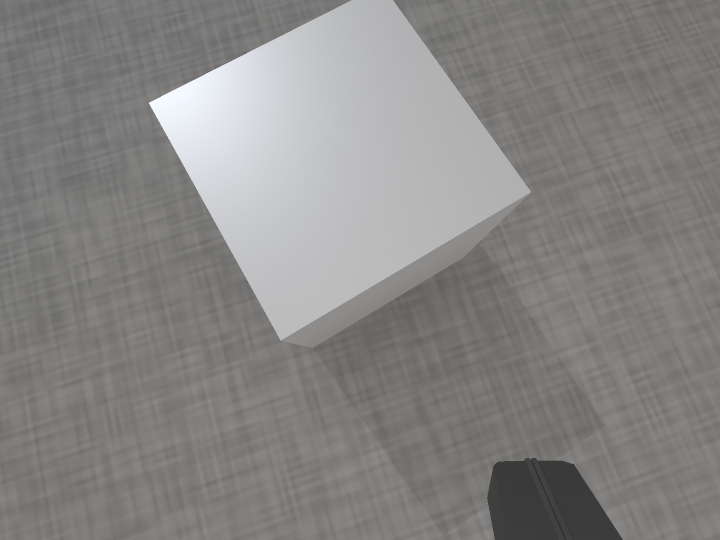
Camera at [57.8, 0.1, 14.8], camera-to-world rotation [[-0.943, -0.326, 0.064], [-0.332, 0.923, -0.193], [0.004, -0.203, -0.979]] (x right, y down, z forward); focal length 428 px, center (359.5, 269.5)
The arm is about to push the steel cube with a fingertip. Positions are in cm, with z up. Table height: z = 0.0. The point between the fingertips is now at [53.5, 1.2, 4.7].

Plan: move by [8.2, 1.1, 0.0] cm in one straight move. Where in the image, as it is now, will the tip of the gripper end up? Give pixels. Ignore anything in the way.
[163, 395]

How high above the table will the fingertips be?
4.7 cm

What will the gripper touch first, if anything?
Nothing

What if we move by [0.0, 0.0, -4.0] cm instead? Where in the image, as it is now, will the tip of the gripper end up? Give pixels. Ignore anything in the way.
[477, 440]

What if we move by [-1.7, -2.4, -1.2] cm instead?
[598, 389]

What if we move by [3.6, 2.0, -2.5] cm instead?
[345, 476]

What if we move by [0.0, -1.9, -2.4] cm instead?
[511, 384]
